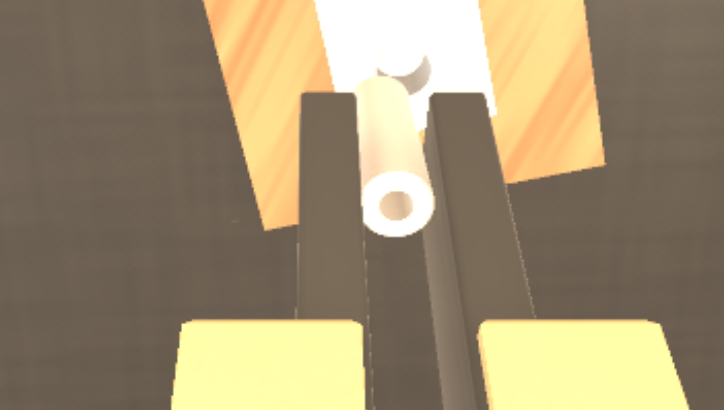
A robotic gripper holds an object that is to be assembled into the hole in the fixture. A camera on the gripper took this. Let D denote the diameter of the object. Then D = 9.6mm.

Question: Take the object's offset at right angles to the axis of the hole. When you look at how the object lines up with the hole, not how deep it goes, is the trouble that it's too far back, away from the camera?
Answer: No
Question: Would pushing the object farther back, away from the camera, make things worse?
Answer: No
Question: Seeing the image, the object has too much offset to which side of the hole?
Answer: The left
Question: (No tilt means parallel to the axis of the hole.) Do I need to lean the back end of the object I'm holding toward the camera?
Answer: Yes.
